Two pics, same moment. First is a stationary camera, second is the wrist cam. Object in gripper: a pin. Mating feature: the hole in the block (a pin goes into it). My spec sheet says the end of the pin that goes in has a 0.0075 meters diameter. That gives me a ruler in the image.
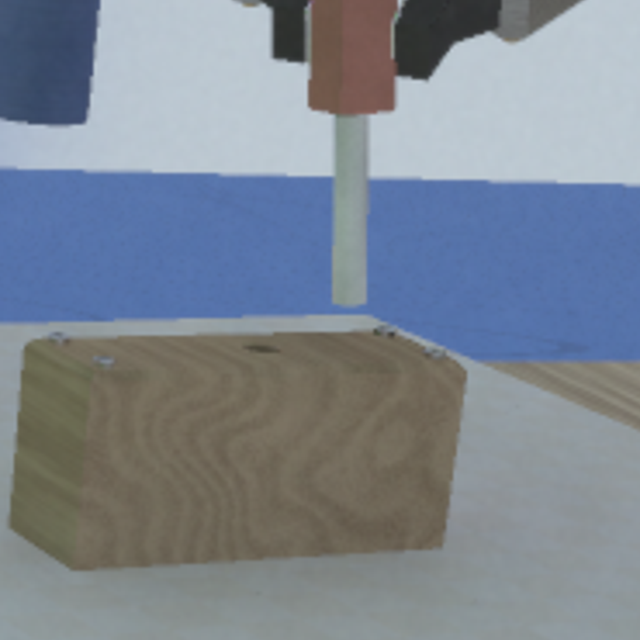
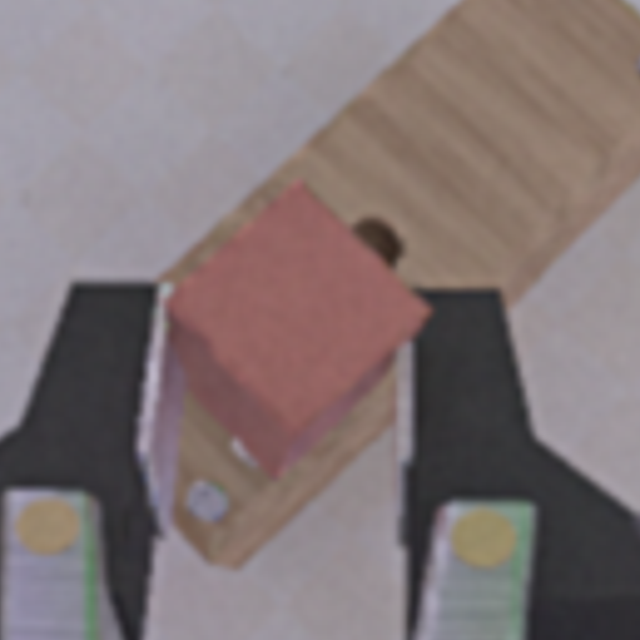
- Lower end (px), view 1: (349, 302)
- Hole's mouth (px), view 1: (261, 348)
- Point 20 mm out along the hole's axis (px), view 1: (272, 256)
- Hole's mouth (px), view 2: (370, 247)
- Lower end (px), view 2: (262, 434)
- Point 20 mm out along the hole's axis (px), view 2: (369, 207)
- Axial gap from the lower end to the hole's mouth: 8 mm
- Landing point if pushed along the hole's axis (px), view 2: (267, 441)
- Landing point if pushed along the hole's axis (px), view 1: (345, 335)

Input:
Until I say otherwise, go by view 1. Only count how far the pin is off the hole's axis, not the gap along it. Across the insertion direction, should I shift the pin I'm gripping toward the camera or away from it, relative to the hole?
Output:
I should shift it toward the camera.

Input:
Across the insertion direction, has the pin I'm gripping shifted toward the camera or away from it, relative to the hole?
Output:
It has shifted away from the camera.

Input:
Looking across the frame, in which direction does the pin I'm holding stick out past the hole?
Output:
To the right.

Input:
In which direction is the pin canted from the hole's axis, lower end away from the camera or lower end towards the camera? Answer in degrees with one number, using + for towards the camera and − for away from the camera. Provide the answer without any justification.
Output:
0.5

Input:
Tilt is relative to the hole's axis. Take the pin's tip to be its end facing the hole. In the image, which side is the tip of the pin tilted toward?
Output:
Right
